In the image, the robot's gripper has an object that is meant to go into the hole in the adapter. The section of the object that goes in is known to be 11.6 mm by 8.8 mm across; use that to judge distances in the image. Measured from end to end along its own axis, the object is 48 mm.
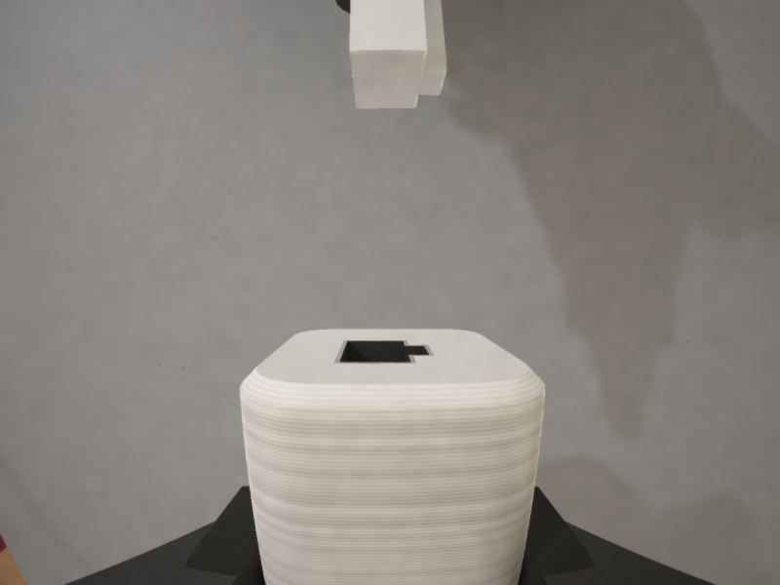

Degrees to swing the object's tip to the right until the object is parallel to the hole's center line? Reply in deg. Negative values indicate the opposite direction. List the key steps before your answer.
Tip at [387, 84]
10 mm back along its center line: [385, 7]
If it were straight, that would be at [387, 3]
The difference has a component of 1.8 px to the left
At about 9.52 px/mm, that's 1.8 / 9.52 = 0.2 mm
Its back end leans asin(0.2 / 10) = 1° that way, so its tip points to the right
Answer: -1
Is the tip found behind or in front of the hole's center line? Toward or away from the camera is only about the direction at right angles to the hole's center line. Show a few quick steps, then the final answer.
Tip at [387, 84], hole at [375, 350]
Gap along the axis ≈ 27.0 mm
Pushed straight in, it lands at [386, 364]
Its miss has a component of 14.0 px toward the viewer
Scale that way ≈ 2.07 px/mm
Offset = 14.0 / 2.07 = 6.8 mm
Answer: in front
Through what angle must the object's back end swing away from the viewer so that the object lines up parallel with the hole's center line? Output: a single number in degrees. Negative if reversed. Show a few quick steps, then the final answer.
If it were straight, the object would be seen about 115° from end-on
It's seen about 119° from end-on
Its back end leans 119 - 115 = 4° away from the viewer, so its tip points toward the viewer
Answer: -4
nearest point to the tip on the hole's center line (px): [376, 108]
